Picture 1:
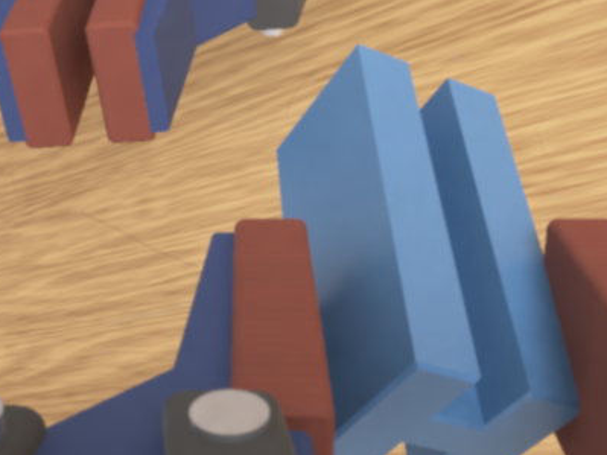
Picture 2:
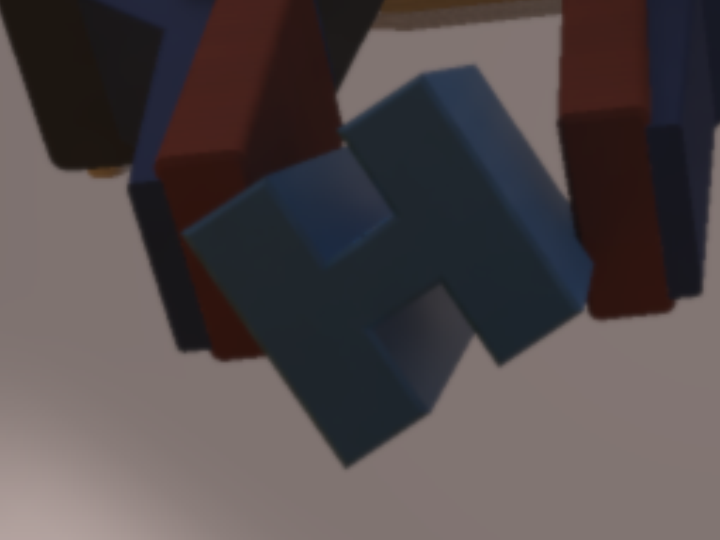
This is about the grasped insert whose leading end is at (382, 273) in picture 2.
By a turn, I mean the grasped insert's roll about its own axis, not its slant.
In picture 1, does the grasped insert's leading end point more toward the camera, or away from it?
Away
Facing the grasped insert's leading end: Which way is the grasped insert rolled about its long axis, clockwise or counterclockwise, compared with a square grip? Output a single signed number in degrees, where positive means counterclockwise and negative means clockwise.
27
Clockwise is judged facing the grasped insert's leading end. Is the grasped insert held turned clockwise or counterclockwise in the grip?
Counterclockwise
